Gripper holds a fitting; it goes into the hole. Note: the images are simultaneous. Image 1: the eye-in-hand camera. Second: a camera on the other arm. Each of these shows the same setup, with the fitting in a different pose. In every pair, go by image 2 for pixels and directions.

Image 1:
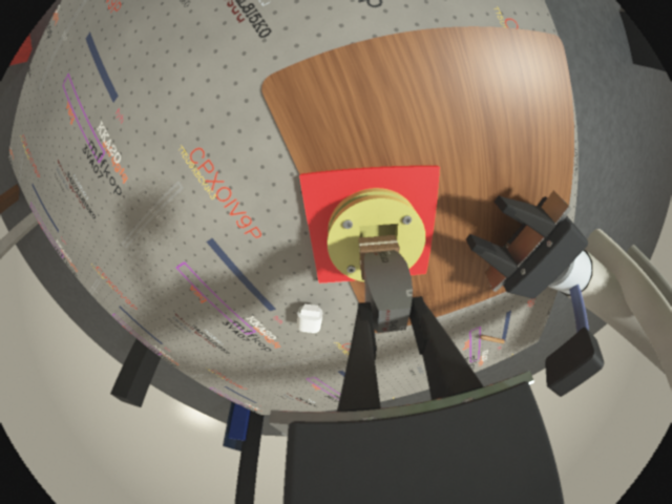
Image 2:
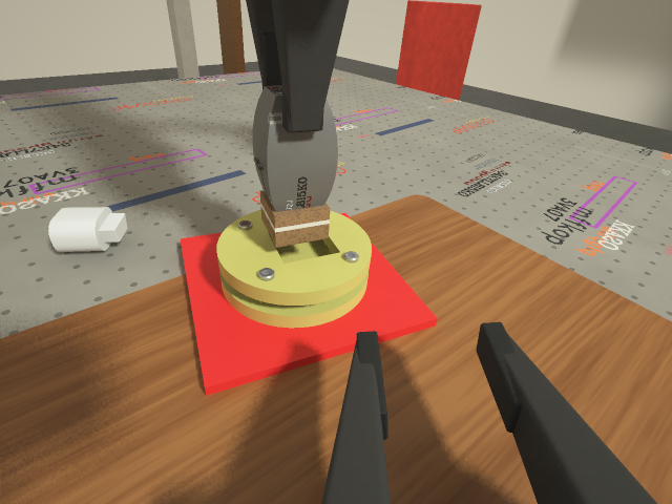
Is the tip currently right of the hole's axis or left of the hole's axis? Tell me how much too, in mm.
4.1 mm left
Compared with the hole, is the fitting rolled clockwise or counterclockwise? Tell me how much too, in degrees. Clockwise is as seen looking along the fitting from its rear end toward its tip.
0°
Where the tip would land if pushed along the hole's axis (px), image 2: (294, 240)

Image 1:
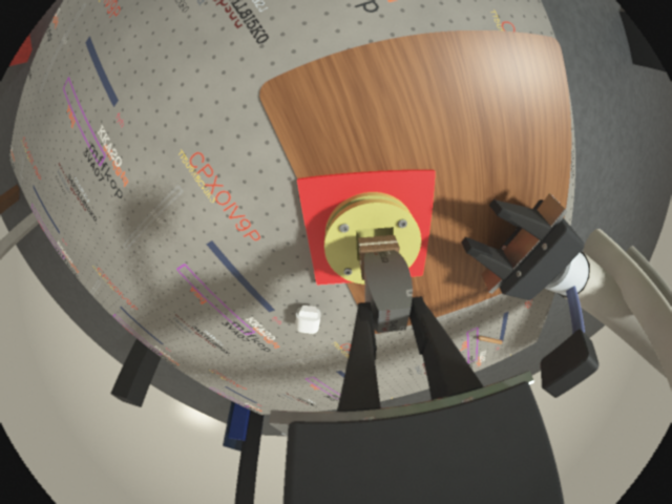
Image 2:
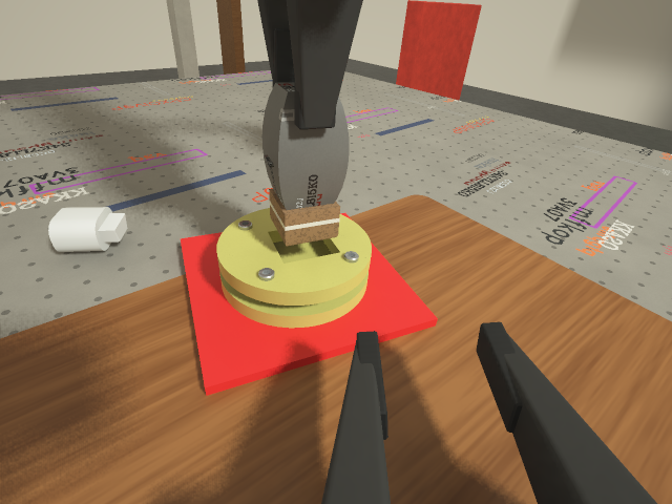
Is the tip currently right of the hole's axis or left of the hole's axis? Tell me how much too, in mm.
0.0 mm
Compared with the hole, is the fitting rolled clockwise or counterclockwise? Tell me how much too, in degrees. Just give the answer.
0°
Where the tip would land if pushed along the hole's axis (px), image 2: (303, 241)

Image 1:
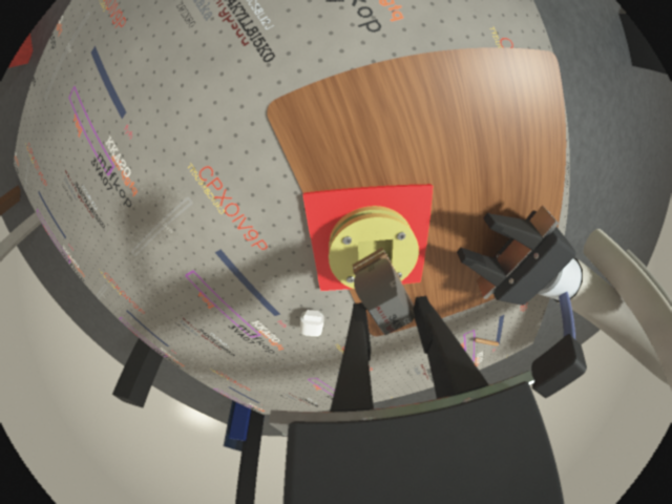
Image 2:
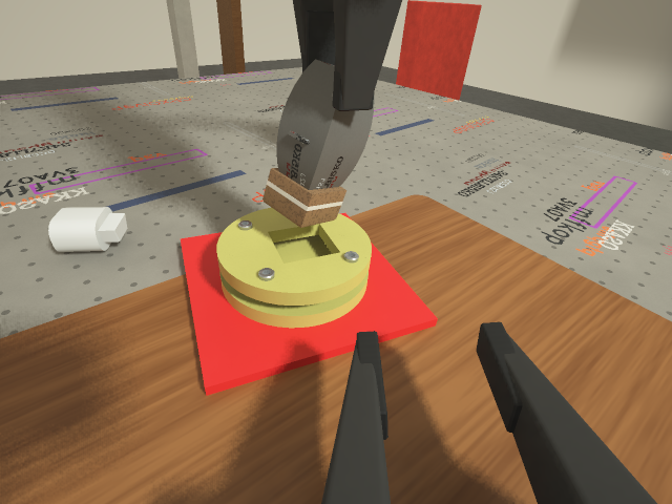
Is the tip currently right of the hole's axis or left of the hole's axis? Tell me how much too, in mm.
1.7 mm left
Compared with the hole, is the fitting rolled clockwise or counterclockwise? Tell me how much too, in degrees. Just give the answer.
27° counterclockwise
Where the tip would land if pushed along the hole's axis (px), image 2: (299, 239)

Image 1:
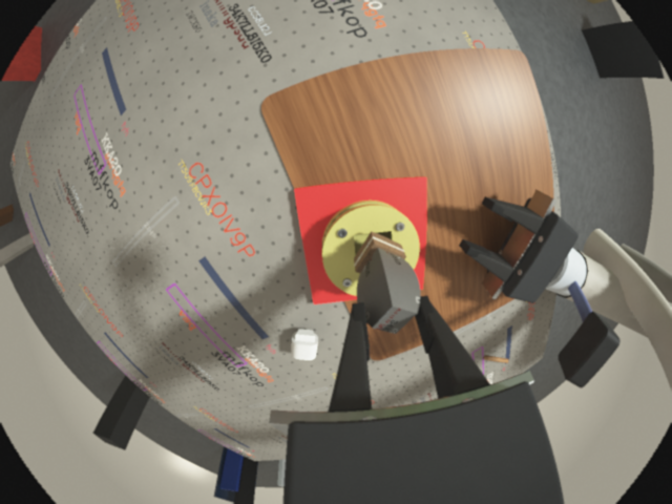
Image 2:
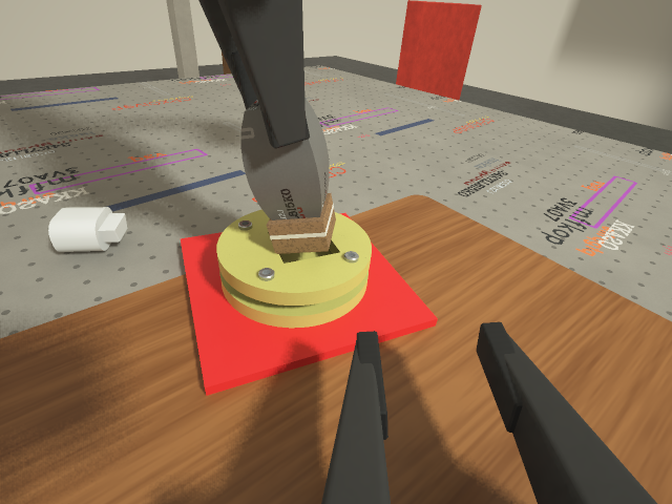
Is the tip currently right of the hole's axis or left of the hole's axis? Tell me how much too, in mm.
1.9 mm right
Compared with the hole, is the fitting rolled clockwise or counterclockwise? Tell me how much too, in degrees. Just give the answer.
31° clockwise
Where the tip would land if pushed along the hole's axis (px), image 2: (307, 243)

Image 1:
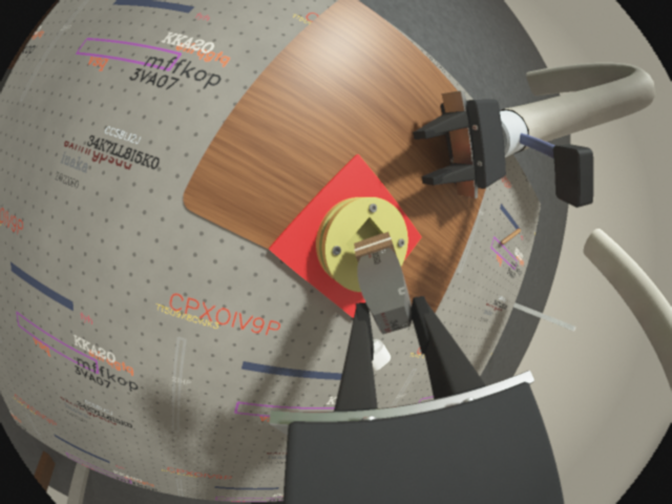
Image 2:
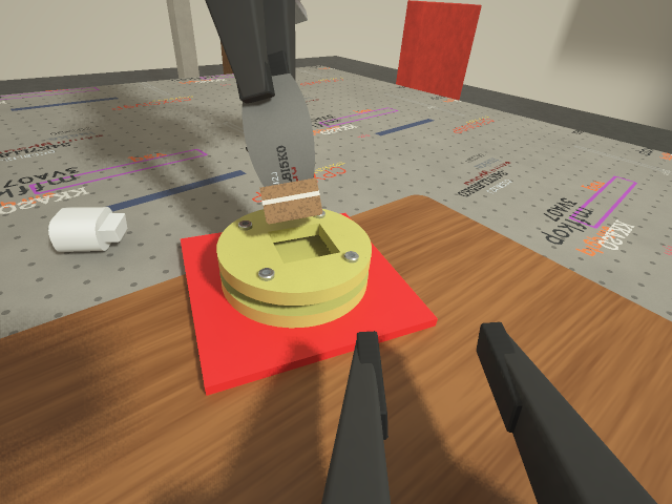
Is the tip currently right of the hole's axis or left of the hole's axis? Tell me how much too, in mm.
3.1 mm left
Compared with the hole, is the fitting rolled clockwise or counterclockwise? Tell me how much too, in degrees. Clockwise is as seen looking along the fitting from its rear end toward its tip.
18° clockwise
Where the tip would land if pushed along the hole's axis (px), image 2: (296, 238)
